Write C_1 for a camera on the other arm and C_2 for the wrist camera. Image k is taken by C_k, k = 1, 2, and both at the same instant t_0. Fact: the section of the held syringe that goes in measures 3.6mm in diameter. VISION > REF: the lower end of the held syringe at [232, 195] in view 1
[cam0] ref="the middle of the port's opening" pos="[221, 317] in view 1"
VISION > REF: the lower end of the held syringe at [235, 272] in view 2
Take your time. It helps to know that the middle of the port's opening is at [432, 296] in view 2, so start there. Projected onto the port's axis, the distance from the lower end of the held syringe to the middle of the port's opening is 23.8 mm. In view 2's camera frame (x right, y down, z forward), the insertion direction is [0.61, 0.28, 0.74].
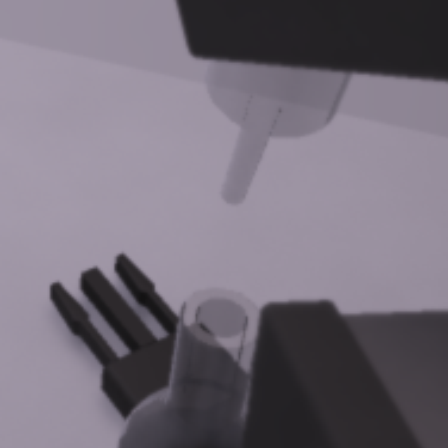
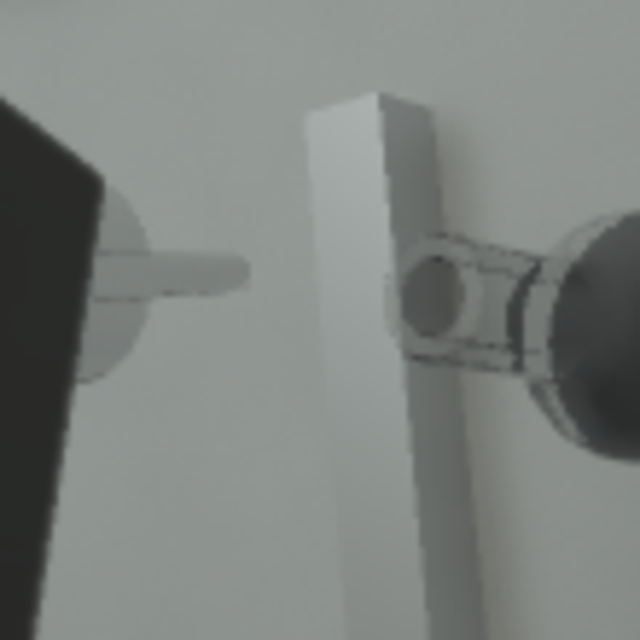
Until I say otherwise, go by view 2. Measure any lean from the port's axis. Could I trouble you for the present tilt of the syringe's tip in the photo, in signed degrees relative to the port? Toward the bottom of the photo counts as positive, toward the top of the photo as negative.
-7°
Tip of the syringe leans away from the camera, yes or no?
Yes
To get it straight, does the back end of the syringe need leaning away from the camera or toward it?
Away from the camera
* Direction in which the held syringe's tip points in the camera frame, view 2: [0.56, 0.16, 0.82]
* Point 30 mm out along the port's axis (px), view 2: [200, 253]
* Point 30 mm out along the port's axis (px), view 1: [252, 152]
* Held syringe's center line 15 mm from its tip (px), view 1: [262, 113]
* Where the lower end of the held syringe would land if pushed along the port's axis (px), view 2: [415, 305]
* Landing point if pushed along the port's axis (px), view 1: [210, 322]
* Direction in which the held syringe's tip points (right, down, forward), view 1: [-0.04, 0.65, 0.76]
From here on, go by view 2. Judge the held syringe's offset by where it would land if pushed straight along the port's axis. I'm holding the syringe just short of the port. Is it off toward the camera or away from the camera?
It's off away from the camera.
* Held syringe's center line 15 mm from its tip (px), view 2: [112, 277]
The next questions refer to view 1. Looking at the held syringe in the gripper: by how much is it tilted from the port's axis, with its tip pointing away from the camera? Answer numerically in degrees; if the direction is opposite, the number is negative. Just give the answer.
6
